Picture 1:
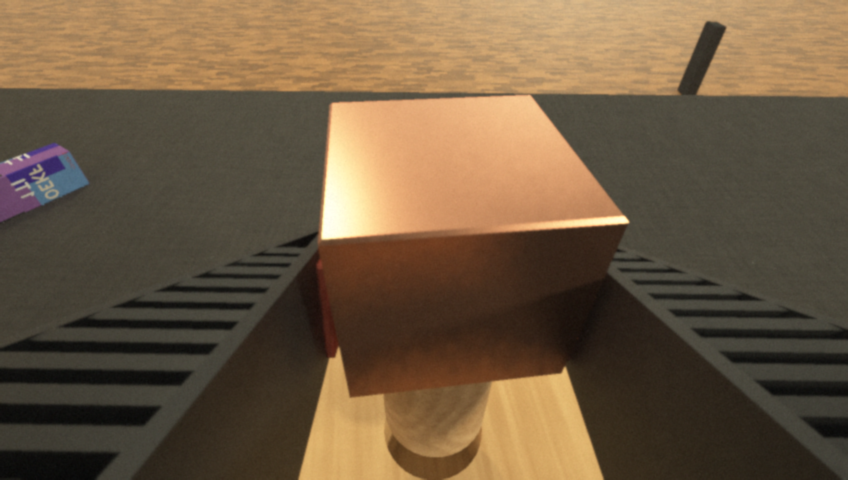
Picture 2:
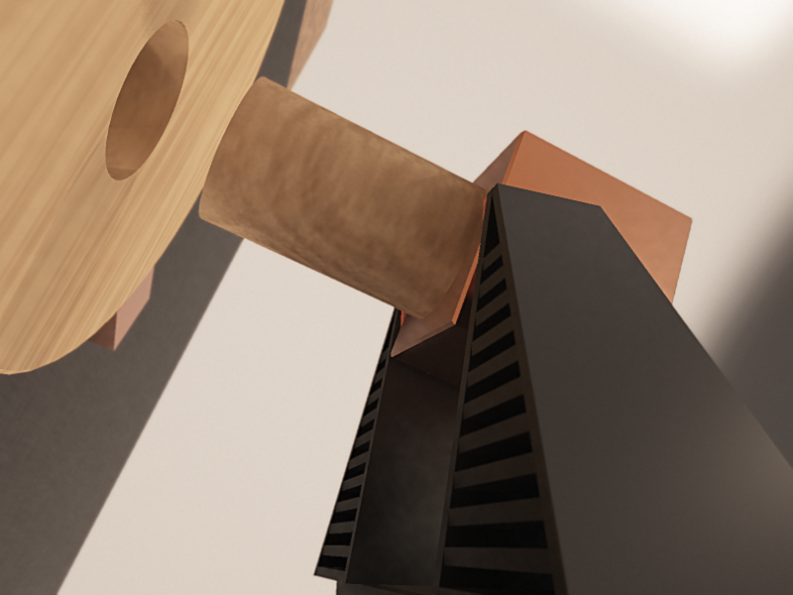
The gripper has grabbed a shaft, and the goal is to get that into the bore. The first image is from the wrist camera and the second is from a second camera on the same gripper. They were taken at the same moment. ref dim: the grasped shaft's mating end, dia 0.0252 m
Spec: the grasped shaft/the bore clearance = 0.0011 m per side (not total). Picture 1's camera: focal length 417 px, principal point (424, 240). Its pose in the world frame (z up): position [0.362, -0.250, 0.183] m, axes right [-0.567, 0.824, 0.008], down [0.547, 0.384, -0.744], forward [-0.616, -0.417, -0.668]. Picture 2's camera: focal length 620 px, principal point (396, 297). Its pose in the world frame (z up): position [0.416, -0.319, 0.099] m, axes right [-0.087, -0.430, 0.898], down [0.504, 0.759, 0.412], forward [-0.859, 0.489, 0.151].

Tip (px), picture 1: (434, 405)
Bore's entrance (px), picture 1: (432, 427)
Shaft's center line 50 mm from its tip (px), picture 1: (443, 267)
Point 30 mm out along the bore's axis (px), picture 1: (435, 369)
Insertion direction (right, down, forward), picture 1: [-0.01, 0.74, 0.67]
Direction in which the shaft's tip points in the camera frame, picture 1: [-0.02, 0.74, 0.67]
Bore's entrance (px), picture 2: (150, 103)
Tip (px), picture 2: (233, 149)
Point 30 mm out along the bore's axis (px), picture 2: (320, 184)
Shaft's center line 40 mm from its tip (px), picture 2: (448, 252)
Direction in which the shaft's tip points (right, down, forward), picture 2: [-0.90, -0.42, -0.16]
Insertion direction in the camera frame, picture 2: [-0.90, -0.41, -0.15]
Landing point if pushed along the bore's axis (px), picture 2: (146, 107)
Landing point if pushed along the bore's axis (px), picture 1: (433, 430)
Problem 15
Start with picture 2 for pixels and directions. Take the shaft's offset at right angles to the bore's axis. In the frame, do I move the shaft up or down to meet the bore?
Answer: up
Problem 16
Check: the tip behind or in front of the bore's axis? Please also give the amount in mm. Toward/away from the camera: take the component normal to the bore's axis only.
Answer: In front, 0.5 mm
